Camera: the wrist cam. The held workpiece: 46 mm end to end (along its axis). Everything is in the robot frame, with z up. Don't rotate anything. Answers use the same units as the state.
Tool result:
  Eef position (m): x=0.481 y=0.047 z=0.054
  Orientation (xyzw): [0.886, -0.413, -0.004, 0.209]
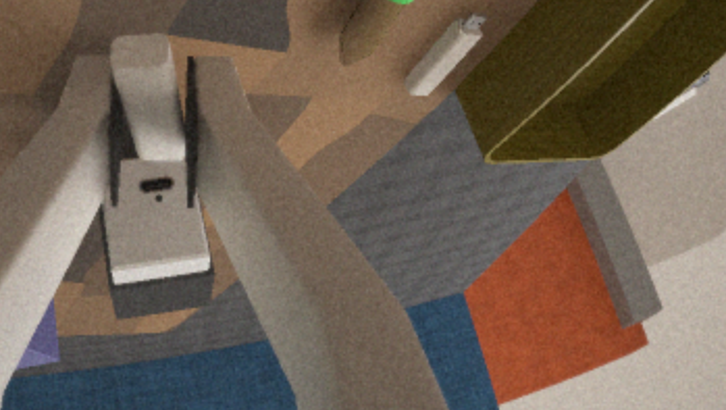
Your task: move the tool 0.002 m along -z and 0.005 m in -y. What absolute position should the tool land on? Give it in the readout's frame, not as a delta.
x=0.481 y=0.042 z=0.052
